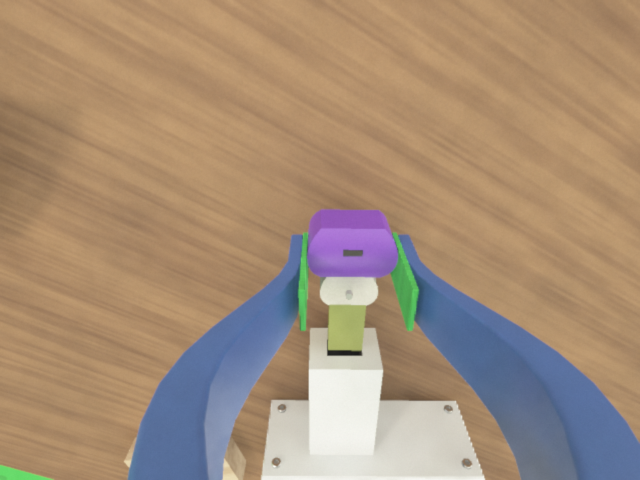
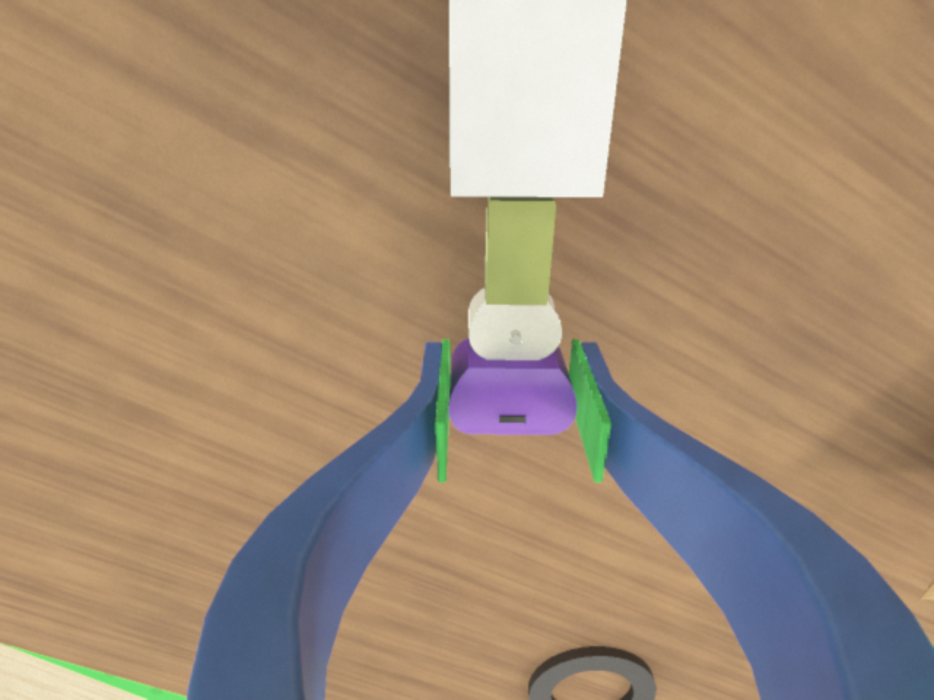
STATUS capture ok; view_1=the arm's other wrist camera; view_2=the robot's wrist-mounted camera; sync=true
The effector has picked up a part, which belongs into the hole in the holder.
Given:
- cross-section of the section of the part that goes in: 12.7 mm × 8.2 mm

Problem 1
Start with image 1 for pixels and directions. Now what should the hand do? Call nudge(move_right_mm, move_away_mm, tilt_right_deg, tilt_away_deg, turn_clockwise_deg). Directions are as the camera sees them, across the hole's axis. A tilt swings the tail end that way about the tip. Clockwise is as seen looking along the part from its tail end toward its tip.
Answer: nudge(0.0, 0.1, 0, 0, 0)
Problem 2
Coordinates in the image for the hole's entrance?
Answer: (344, 347)
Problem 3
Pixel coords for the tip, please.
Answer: (344, 342)
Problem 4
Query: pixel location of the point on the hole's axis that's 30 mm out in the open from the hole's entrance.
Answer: (347, 282)
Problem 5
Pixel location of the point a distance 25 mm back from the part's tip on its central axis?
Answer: (347, 288)
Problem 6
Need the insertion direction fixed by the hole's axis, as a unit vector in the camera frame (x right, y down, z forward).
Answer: [-0.01, 0.88, 0.47]
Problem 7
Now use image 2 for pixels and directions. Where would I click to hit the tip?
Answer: (520, 196)
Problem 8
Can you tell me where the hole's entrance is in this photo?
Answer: (521, 183)
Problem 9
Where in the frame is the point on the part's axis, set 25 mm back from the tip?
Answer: (514, 313)
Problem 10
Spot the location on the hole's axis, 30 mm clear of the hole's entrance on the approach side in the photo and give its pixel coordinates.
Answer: (514, 324)
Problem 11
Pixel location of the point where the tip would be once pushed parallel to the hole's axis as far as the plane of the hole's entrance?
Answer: (521, 183)
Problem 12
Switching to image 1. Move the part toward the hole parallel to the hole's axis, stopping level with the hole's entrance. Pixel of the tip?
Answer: (344, 347)
